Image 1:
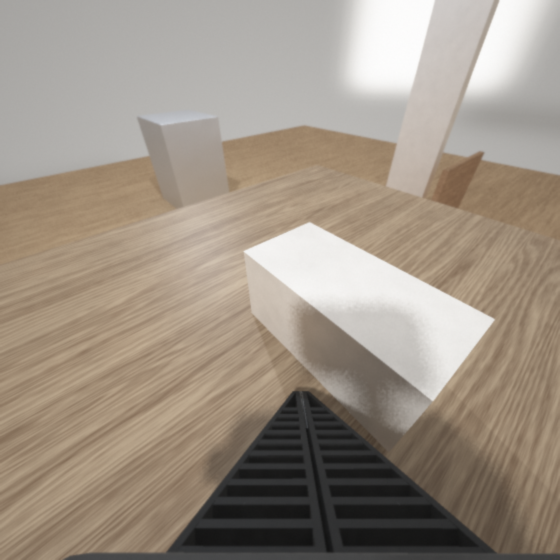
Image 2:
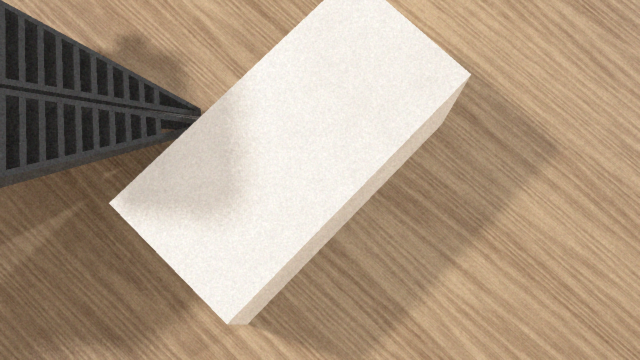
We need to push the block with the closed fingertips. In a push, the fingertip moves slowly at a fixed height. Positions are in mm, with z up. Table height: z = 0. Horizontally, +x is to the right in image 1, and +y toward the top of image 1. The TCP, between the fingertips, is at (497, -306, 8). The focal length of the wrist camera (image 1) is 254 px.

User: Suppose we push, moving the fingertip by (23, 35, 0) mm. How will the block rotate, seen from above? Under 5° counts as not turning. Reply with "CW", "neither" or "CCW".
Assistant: neither

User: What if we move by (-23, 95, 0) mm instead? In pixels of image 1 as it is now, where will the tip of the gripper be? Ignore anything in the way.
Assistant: (267, 288)

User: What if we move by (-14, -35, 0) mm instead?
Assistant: (277, 472)
